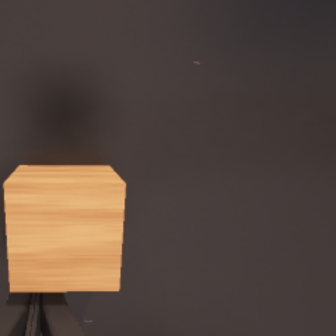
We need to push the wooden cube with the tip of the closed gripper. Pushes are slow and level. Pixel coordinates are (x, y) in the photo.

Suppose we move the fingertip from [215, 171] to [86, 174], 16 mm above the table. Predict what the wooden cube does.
It slides, and turns counterclockwise by about 35° (seen from above).
